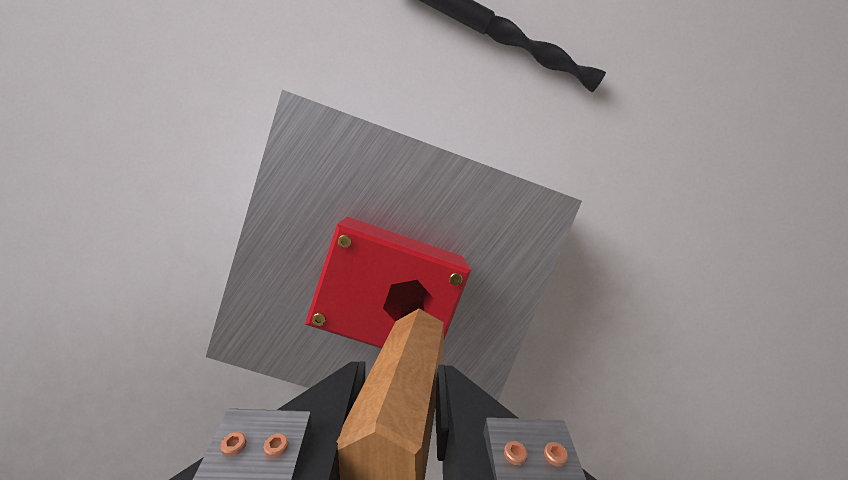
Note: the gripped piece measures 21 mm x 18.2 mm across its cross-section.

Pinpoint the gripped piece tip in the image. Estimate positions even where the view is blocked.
(420, 333)
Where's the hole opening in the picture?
(408, 303)
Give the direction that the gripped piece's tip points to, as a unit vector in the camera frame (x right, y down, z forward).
[0.11, -0.16, 0.98]
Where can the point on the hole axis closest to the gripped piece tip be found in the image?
(408, 322)
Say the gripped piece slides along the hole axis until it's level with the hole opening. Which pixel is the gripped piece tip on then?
(418, 313)
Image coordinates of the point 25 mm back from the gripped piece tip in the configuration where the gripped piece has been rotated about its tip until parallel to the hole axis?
(422, 365)
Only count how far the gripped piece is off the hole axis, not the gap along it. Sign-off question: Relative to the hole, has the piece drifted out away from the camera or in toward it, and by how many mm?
Out away from the camera, 5 mm
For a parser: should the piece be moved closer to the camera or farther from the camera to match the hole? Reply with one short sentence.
It should be moved closer to the camera.
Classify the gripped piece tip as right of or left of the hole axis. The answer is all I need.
Right
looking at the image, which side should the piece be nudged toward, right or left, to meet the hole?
left
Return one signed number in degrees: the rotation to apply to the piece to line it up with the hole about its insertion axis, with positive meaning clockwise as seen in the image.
21.3
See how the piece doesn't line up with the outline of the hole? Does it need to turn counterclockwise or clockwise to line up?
clockwise
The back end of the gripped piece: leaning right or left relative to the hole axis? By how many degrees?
8.6° left
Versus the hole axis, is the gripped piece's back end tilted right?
No
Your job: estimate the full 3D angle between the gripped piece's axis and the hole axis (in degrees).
8.6
